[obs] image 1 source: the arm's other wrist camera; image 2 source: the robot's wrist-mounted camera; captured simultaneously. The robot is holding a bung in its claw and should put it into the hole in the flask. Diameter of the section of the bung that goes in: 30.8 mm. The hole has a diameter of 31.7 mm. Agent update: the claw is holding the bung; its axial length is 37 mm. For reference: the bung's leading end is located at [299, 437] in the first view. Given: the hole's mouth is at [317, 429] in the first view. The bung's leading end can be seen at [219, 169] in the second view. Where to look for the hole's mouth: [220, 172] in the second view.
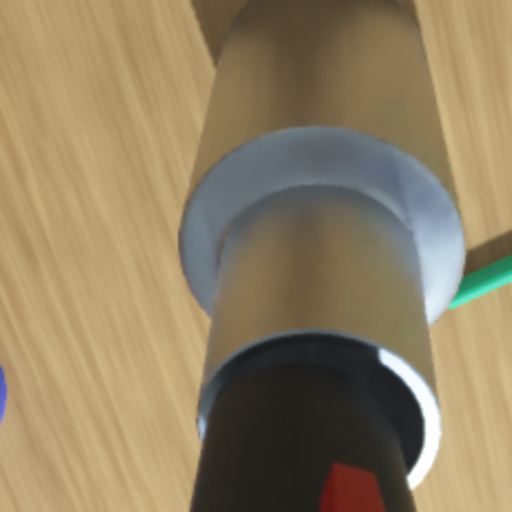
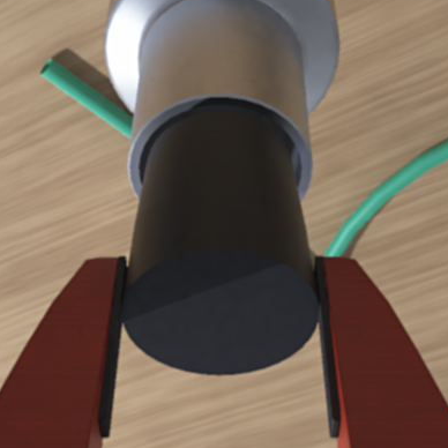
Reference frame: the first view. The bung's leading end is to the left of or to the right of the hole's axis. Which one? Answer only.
left
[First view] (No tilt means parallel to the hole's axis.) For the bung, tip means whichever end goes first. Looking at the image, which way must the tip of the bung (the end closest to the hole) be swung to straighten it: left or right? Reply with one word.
right
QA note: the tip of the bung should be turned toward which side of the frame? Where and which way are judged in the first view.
Right
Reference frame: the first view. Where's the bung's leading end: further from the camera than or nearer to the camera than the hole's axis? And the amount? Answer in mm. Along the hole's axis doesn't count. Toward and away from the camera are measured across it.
nearer, 0.5 mm
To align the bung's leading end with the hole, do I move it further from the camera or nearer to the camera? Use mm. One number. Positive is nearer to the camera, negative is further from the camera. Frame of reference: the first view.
-0.5
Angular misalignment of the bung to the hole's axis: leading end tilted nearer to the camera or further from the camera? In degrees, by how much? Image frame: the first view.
0 degrees
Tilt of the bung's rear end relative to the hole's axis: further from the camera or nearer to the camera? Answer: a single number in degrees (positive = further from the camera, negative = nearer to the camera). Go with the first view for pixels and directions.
0
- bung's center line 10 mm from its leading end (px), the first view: [301, 495]
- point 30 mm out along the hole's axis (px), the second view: [218, 283]
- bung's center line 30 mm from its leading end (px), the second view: [220, 287]
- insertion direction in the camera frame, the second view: [0.01, -0.71, 0.71]
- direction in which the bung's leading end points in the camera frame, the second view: [0.00, -0.74, 0.67]
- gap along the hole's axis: 2.2 mm
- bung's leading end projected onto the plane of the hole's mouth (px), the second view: [219, 162]
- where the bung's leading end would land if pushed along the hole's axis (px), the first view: [300, 425]
